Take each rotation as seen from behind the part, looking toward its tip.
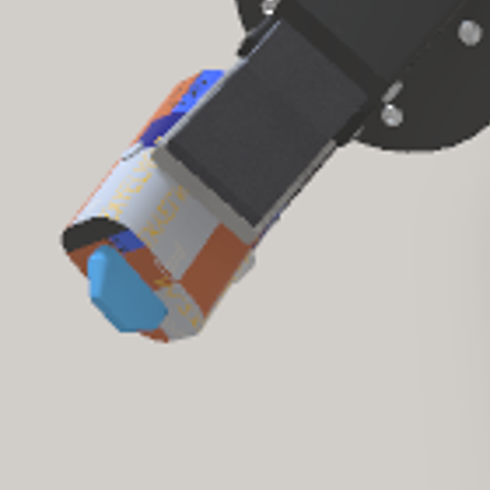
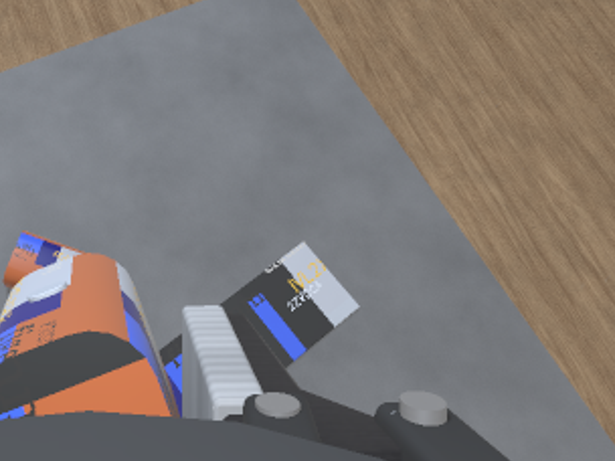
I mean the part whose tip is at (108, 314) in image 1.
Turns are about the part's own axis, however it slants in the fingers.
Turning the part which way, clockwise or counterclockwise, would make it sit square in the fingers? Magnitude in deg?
Clockwise, 20°

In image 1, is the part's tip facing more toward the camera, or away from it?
Toward

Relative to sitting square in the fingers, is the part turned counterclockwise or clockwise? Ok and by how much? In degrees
Counterclockwise, 20°
